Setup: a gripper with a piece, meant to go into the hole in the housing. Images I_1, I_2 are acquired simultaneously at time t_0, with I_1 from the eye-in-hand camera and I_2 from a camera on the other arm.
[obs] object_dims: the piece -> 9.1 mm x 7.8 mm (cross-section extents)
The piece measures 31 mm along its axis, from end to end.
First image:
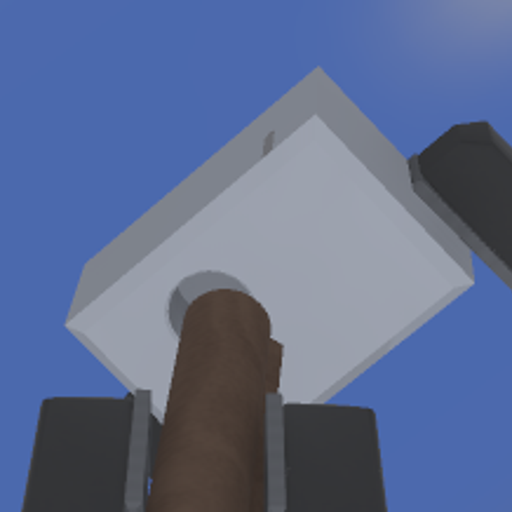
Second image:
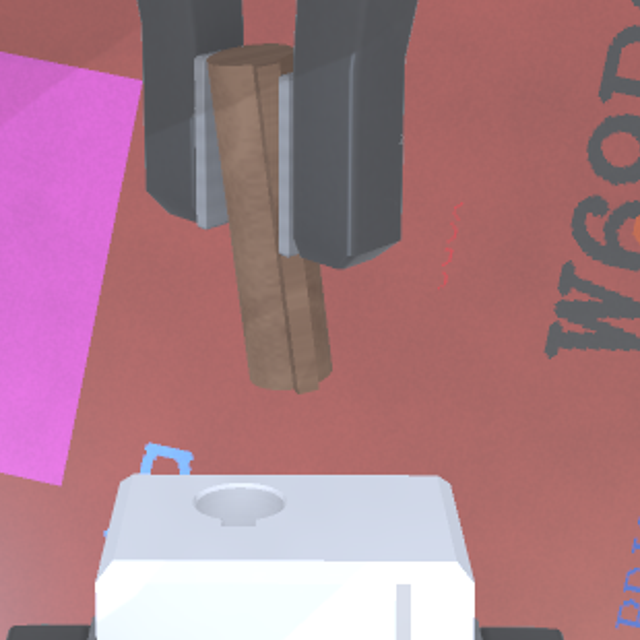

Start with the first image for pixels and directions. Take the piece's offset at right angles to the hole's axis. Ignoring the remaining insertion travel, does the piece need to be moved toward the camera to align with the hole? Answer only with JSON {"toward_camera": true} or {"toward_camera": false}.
{"toward_camera": false}

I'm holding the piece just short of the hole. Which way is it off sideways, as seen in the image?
Right.

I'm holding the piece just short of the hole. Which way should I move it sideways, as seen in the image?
Left.

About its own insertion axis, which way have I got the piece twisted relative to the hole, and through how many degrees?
Counterclockwise, through 18 degrees.

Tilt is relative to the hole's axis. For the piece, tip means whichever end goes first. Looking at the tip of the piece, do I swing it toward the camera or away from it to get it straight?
Away

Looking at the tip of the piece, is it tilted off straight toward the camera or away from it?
Toward
